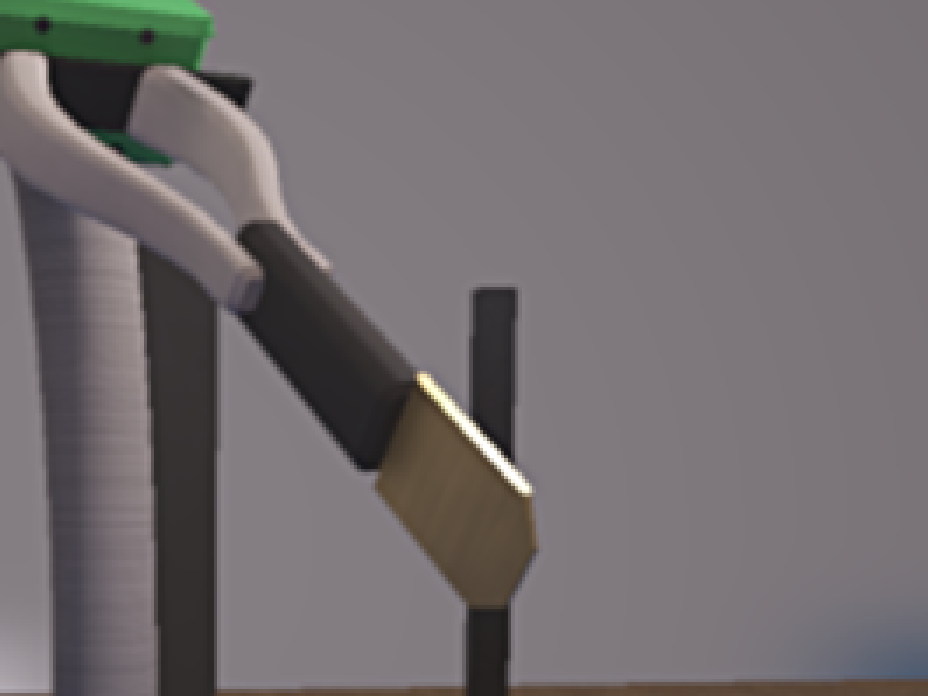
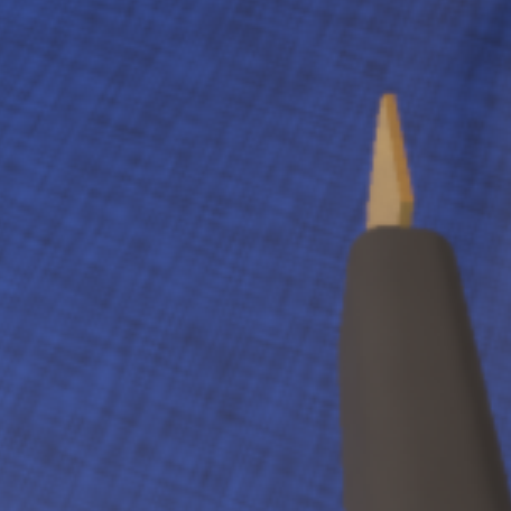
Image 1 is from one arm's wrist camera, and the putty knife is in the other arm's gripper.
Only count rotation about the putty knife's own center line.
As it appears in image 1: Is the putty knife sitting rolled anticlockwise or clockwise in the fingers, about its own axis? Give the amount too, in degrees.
anticlockwise, 3.3°

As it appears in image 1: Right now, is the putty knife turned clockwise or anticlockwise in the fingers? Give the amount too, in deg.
anticlockwise, 3.3°

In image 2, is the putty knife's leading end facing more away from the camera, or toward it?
away
